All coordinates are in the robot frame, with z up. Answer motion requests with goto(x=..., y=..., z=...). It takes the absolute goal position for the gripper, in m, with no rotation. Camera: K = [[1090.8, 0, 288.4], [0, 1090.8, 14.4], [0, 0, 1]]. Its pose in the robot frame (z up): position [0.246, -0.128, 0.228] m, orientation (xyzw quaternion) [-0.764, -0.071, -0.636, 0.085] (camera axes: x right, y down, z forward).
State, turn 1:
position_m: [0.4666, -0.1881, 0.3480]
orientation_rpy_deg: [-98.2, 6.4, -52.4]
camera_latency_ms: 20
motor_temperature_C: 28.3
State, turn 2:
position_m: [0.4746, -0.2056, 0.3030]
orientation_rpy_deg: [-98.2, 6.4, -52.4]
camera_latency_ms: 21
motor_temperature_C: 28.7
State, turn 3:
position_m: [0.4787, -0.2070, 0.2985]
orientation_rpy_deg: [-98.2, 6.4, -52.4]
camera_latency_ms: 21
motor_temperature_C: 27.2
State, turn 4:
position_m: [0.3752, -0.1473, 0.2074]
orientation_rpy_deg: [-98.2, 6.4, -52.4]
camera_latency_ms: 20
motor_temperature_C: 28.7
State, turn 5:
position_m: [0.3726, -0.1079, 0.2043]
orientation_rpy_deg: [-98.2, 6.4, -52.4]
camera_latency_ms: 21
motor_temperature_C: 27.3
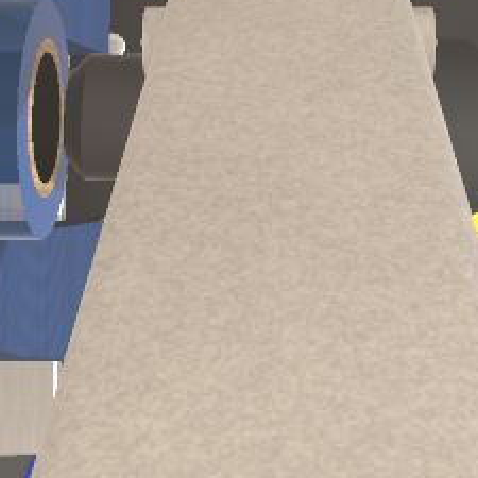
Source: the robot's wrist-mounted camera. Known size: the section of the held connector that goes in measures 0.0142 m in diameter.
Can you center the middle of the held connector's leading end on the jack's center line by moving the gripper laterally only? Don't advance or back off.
goto(x=0.3727, y=-0.1081, z=0.2043)
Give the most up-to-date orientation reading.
[-98.2, 6.4, -52.4]
